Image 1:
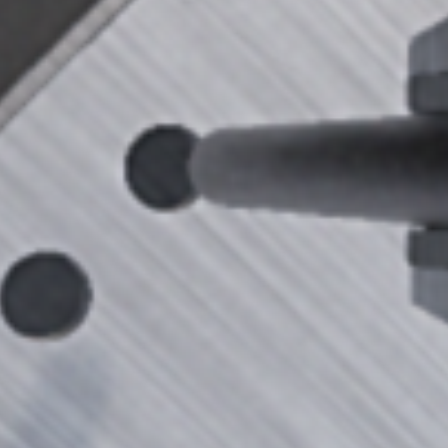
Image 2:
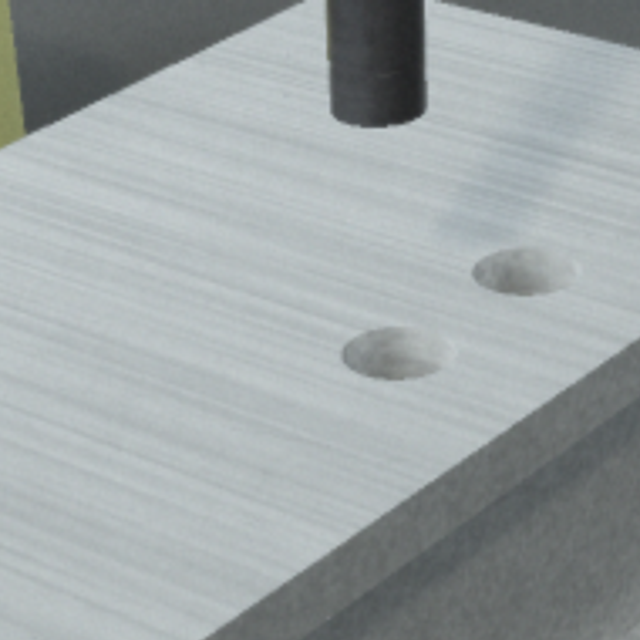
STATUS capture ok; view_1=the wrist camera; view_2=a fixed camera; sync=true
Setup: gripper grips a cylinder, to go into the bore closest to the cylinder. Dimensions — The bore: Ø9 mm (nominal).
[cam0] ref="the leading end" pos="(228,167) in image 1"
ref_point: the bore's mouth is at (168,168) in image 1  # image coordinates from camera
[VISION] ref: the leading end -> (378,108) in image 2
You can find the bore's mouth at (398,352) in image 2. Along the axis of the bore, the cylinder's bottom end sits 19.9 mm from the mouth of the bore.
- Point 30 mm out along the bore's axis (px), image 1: (250,167)
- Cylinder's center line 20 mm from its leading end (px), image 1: (295,168)
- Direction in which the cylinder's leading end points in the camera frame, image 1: [-0.40, 0.02, 0.92]
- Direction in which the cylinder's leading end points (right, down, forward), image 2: [0.05, 0.80, 0.60]
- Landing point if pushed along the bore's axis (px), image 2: (387,353)
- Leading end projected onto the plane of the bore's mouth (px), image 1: (176,167)
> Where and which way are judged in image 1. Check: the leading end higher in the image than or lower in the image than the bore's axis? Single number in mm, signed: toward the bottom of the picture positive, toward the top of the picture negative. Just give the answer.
0
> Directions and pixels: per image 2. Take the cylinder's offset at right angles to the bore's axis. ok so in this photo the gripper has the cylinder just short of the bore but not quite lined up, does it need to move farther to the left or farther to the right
farther to the right
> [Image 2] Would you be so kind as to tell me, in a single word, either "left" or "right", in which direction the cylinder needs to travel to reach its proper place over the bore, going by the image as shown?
right
